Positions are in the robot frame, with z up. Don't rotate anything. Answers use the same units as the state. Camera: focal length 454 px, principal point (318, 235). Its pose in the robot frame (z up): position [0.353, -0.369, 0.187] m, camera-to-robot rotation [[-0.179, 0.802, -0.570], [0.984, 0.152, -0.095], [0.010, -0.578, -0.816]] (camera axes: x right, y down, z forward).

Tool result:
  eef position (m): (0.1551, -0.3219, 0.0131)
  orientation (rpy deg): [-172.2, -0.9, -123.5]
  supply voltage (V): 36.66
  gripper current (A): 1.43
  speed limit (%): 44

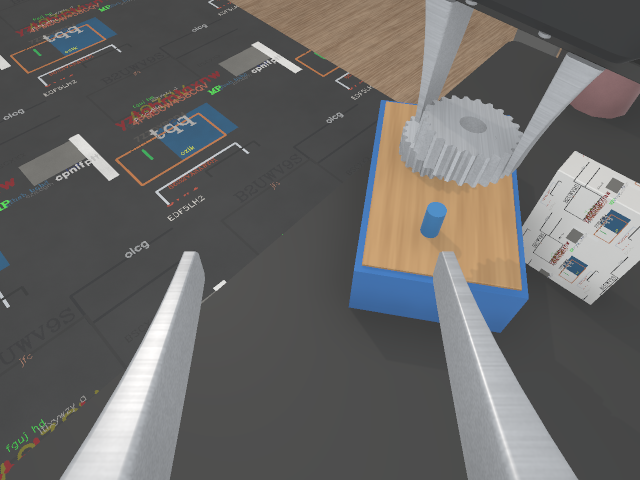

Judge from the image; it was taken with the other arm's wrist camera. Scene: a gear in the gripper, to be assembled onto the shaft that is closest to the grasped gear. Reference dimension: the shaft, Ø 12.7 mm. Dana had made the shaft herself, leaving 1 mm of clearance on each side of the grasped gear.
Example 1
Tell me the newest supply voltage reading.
36.66 V
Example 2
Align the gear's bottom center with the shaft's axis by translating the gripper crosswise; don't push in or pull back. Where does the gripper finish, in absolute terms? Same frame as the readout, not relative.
(0.1582, -0.3243, 0.0131)
